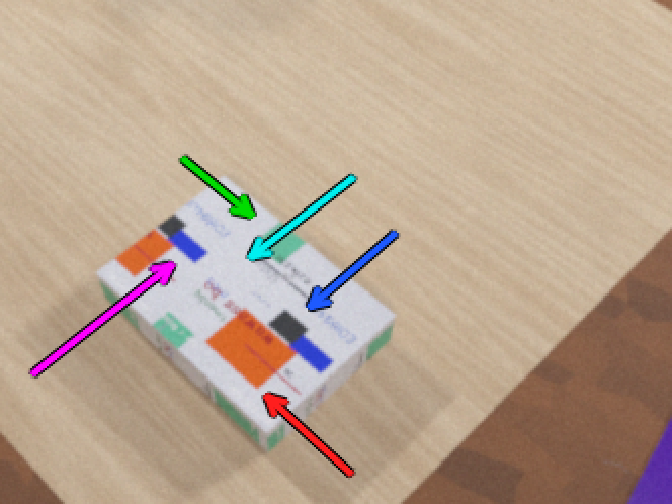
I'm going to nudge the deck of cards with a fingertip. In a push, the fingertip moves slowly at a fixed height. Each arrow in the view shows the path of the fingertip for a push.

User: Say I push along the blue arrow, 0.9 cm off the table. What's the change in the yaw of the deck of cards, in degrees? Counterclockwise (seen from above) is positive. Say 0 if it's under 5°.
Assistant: -25
